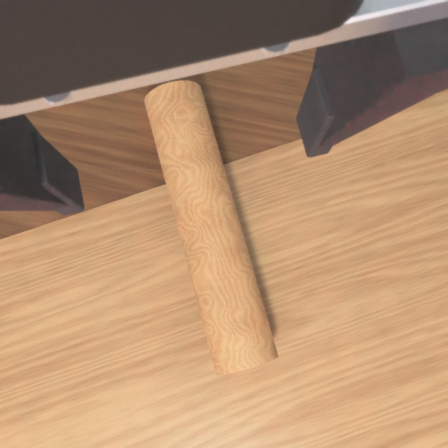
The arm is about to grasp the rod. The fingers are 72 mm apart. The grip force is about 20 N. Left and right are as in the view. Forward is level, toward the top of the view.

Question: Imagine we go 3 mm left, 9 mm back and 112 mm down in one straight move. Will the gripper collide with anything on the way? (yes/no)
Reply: no
